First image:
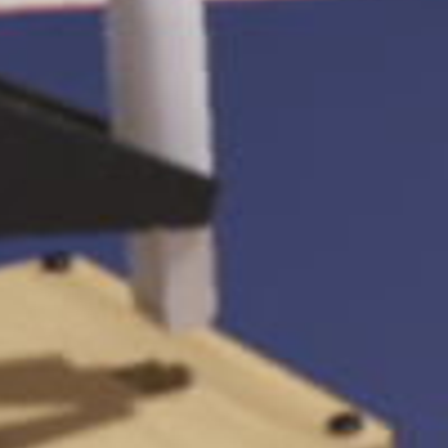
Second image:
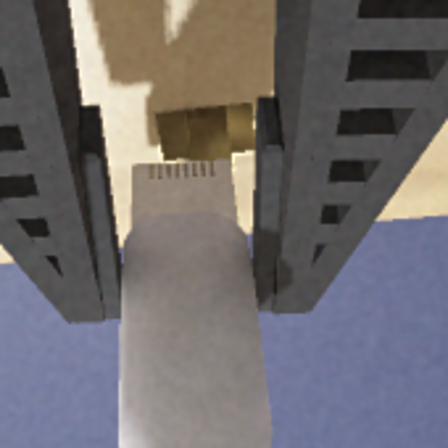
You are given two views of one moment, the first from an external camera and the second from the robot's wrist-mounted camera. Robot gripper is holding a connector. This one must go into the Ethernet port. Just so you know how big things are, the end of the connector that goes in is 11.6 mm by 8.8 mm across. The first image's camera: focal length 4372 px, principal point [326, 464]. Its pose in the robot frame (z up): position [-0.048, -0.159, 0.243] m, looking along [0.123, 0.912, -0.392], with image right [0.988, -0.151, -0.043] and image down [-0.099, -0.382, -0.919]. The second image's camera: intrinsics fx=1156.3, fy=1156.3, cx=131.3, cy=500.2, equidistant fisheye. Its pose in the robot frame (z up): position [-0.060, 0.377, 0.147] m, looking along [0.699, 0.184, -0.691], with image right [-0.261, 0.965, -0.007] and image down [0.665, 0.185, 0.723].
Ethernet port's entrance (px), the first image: [152, 377]
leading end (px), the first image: [171, 318]
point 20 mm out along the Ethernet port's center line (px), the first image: [143, 242]
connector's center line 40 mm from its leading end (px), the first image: [154, 39]
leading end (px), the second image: [182, 184]
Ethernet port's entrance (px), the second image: [206, 131]
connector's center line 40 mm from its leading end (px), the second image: [193, 407]
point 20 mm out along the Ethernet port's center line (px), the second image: [215, 216]
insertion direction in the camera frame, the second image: [0.01, -0.72, 0.69]
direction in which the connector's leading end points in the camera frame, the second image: [0.01, -0.72, 0.69]
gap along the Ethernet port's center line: 9.5 mm
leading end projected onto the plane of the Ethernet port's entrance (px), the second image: [180, 146]
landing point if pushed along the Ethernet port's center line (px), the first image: [175, 382]
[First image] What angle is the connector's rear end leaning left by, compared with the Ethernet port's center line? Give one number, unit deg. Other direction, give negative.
0.0
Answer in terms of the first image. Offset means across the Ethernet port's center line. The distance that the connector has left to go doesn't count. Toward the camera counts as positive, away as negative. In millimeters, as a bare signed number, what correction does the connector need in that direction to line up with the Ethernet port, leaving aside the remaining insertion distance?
-2.3
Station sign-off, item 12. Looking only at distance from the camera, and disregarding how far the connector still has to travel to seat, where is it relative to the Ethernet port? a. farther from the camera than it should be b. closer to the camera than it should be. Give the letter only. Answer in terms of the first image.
b
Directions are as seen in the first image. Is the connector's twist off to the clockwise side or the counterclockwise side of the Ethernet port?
clockwise
